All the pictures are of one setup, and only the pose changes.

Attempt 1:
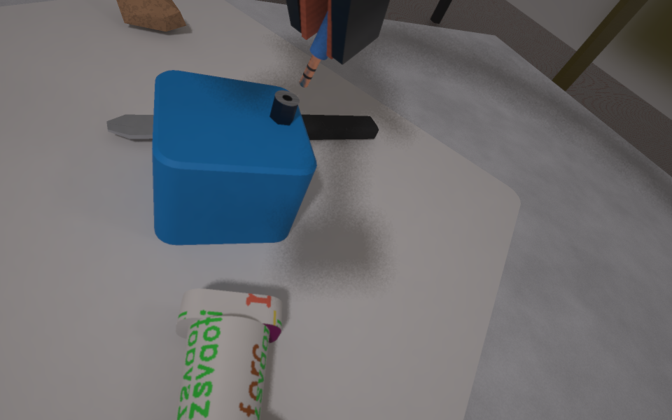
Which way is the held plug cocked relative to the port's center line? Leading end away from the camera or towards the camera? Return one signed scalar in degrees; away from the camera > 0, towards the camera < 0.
4
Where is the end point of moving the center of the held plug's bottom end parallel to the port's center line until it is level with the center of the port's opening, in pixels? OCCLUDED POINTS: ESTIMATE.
(297, 101)
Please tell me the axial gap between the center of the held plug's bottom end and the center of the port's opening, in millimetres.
7.3 mm

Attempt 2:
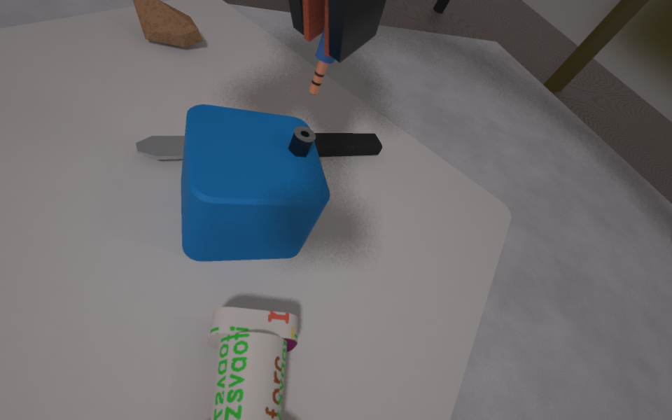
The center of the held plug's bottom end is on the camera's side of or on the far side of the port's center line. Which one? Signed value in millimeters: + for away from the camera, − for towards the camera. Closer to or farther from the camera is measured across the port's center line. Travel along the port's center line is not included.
-5.5
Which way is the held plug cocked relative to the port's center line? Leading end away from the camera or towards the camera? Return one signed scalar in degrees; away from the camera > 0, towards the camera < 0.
-2
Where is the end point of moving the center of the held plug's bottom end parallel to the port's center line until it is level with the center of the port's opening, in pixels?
(295, 138)
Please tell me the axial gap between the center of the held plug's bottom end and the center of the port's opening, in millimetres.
23.1 mm

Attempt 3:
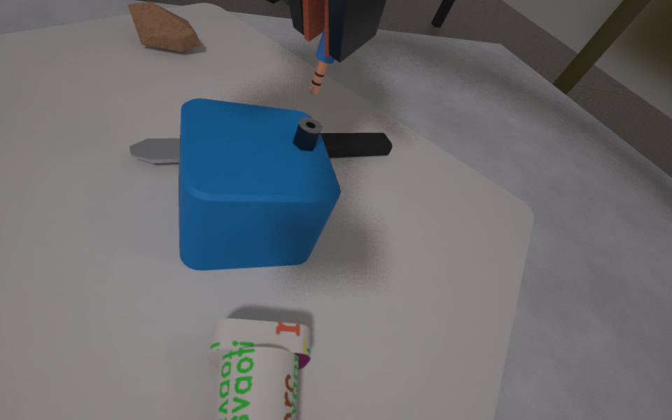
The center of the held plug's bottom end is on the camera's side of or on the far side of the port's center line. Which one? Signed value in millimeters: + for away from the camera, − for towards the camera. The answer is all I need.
2.7
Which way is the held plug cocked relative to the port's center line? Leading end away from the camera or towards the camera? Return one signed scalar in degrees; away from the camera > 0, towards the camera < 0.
0
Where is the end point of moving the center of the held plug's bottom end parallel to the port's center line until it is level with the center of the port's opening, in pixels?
(304, 118)
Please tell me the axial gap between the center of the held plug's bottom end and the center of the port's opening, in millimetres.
11.8 mm

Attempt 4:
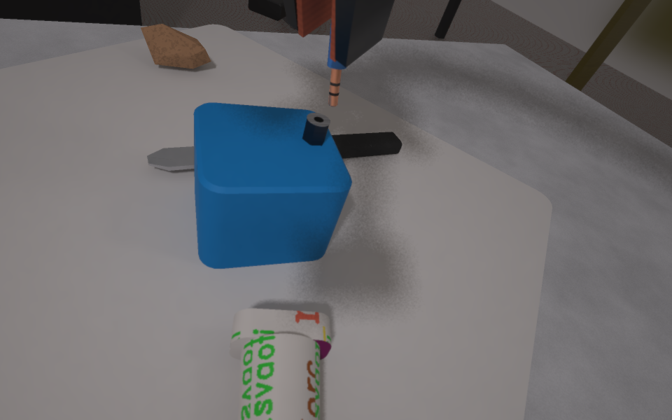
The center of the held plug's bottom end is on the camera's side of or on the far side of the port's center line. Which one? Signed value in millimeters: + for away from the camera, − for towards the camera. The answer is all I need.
-7.3
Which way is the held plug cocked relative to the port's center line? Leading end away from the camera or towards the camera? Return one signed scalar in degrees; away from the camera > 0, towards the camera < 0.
-5
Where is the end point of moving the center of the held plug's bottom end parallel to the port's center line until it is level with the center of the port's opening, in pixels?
(325, 131)
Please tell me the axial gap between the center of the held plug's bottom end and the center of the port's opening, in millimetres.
11.4 mm

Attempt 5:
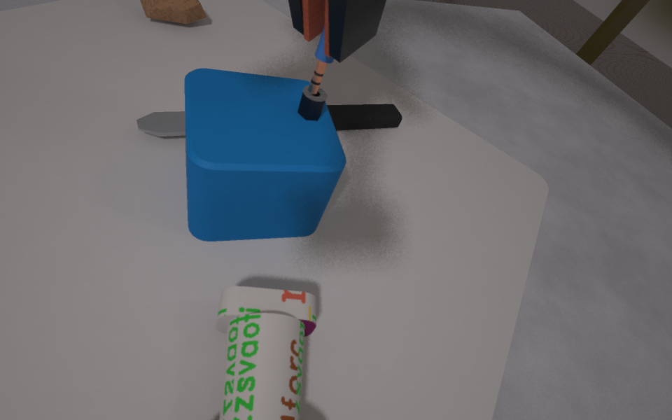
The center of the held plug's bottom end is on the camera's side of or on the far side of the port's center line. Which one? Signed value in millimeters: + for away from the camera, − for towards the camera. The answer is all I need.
-3.2
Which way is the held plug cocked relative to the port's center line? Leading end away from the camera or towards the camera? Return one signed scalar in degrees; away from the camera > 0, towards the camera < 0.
-2
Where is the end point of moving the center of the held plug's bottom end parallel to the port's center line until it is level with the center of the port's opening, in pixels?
(310, 96)
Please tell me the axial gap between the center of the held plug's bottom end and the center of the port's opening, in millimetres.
2.1 mm

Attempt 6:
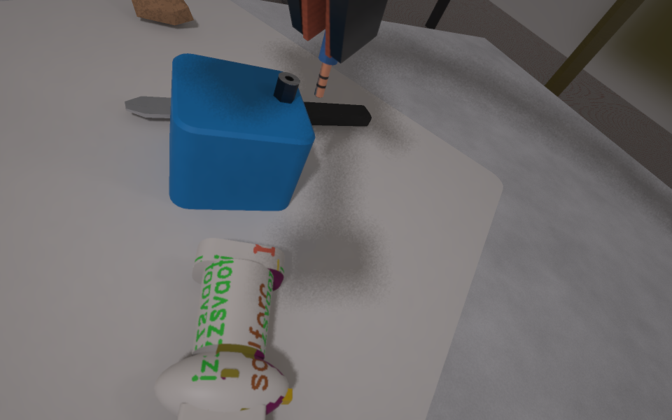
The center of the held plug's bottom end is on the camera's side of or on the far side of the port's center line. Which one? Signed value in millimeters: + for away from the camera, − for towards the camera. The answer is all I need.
-25.8
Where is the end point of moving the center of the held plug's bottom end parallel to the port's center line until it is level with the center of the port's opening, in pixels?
(309, 120)
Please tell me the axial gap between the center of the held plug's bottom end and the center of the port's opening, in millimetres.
11.3 mm

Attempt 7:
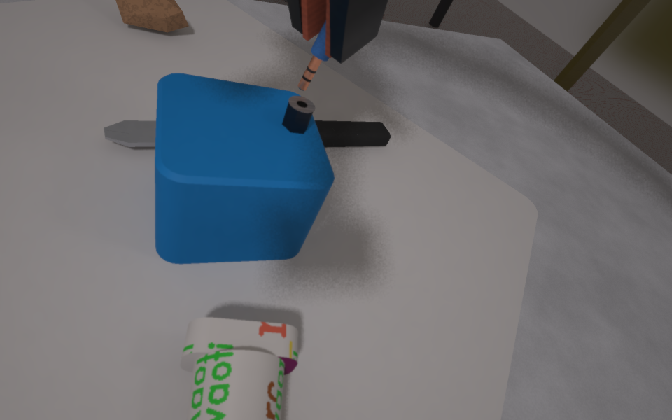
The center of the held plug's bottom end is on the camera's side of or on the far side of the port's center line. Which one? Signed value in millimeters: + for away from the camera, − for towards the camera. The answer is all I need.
8.6
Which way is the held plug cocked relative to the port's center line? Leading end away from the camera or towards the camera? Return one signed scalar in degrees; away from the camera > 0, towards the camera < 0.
-3
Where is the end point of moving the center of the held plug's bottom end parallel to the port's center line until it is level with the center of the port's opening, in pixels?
(300, 90)
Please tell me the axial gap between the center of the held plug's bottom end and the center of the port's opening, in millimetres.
0.8 mm

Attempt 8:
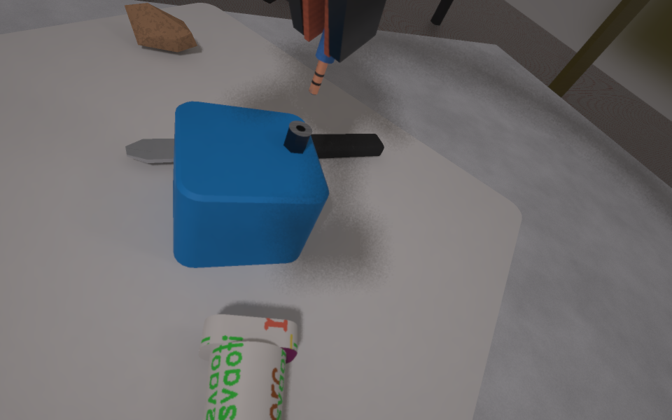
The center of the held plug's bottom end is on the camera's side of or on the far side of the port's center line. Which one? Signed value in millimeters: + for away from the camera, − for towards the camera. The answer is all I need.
0.0
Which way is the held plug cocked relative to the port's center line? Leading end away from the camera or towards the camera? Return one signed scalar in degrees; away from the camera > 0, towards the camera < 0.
0
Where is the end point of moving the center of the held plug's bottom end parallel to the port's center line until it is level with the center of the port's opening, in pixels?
(300, 128)
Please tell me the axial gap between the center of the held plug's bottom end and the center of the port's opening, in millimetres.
16.7 mm
